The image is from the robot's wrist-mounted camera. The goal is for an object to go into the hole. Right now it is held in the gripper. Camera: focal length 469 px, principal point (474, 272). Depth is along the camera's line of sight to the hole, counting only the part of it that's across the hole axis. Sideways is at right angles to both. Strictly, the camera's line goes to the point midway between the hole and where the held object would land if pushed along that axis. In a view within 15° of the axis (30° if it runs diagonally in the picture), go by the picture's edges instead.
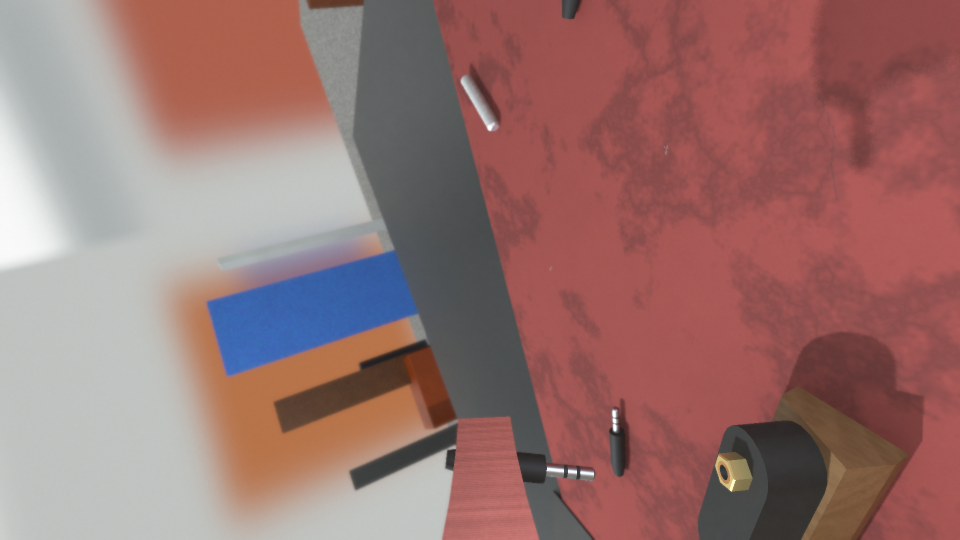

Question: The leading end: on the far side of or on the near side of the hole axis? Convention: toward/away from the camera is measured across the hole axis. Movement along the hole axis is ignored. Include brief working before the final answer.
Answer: Leading end at (594, 474), hole at (723, 472)
Gap along the axis ≈ 39.9 mm
Pushed straight in, it lands at (736, 460)
Its miss has a component of 15.8 px to the near side
Scale that way ≈ 1.71 px/mm
Offset = 15.8 / 1.71 = 9.2 mm
Answer: near side
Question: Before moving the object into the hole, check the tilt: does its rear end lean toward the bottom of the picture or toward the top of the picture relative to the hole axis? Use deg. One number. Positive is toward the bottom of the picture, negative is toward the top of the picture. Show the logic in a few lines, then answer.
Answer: Leading end at (594, 474)
30 mm back along its center line: (485, 463)
If it were straight, that would be at (485, 484)
The difference has a component of 21.2 px toward the top of the picture
At about 3.98 px/mm, that's 21.2 / 3.98 = 5.3 mm
Its rear end leans asin(5.3 / 30) = 10° that way, so its leading end points toward the bottom of the picture
Answer: -10
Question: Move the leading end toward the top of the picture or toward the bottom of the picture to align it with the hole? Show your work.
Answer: Leading end at (594, 474), hole at (723, 472)
Gap along the axis ≈ 39.9 mm
Pushed straight in, it lands at (736, 460)
Its miss has a component of 10.6 px toward the top of the picture
Scale that way ≈ 3.94 px/mm
Offset = 10.6 / 3.94 = 2.7 mm
Answer: down
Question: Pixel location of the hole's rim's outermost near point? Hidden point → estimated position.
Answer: (727, 472)
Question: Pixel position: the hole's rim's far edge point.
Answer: (720, 472)
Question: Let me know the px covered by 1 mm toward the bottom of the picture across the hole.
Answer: 3.8
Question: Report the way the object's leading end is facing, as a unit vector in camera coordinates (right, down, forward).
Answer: [0.99, 0.11, 0.02]
